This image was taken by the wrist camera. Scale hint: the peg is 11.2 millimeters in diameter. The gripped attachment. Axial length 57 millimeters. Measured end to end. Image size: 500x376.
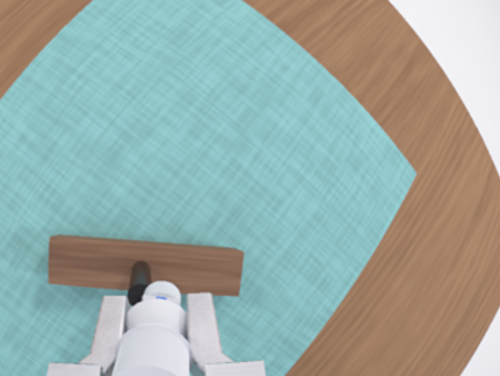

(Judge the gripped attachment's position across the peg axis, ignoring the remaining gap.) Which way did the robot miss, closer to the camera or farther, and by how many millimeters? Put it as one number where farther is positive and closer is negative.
+0.8 mm
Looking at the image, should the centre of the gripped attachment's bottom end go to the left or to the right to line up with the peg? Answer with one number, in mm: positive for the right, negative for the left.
-9.0
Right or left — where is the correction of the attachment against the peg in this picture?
Left
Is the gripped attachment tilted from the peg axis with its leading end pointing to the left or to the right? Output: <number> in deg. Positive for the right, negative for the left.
+8
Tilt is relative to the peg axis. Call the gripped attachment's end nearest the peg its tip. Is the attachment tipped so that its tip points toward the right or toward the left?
Its tip points toward the right.
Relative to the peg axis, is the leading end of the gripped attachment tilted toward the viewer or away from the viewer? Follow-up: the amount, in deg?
12 degrees toward
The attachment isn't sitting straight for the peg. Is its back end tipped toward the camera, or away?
Away
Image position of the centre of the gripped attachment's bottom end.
(162, 297)
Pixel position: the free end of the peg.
(140, 296)
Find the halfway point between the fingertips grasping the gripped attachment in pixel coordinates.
(158, 308)
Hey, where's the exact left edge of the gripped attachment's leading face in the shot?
(143, 298)
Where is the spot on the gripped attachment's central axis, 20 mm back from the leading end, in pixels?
(158, 323)
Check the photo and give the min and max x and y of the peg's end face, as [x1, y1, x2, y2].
[127, 283, 153, 309]
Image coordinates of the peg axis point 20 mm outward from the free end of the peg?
(140, 311)
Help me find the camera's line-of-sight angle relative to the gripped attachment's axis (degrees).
28
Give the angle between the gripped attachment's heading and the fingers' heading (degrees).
30
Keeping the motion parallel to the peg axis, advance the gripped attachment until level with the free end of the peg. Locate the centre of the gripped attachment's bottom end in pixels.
(161, 296)
